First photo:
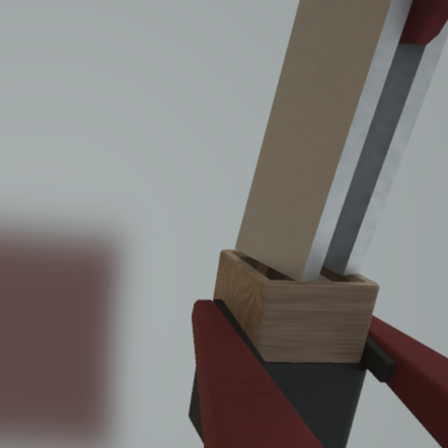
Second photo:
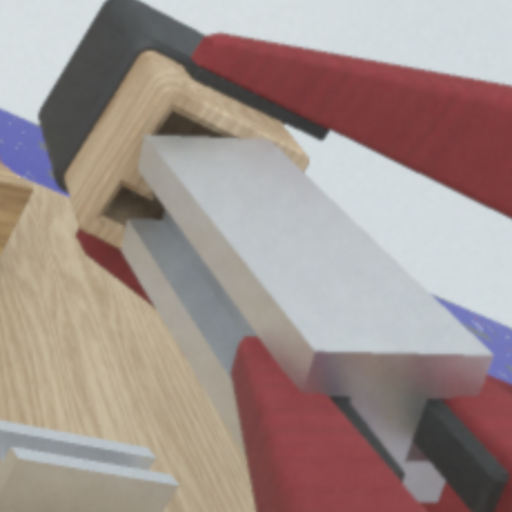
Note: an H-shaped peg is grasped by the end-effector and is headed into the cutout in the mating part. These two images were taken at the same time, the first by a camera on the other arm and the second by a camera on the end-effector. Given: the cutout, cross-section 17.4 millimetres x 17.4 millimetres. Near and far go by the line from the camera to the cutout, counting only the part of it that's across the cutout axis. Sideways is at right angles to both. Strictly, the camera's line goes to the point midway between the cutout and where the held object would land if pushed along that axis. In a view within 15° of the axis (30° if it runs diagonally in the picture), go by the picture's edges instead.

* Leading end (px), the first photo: (294, 260)
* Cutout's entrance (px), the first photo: (293, 265)
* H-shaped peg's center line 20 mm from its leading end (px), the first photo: (324, 165)
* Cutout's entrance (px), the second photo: (192, 193)
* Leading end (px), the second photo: (193, 196)
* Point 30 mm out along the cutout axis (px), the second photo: (246, 297)
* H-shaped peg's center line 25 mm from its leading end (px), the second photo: (262, 282)
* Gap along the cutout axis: 0.0011 m
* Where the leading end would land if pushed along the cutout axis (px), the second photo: (192, 193)
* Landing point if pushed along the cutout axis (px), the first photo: (293, 265)
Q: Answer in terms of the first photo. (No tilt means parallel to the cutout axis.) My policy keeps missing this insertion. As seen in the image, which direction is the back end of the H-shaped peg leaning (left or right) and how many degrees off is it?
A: Right, 5 degrees
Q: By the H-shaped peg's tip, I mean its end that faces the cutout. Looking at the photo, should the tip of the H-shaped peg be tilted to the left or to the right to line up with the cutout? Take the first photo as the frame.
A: To the right.
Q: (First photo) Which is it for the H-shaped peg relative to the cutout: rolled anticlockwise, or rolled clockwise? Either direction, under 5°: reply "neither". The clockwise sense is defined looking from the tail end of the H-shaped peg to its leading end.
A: Anticlockwise
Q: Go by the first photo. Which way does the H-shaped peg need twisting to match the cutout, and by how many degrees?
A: Clockwise, 22°
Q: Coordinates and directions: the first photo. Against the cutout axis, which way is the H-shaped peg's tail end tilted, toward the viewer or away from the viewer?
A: Toward
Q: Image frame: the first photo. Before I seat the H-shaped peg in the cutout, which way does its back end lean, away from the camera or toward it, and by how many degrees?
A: Toward the camera, by 4 degrees.
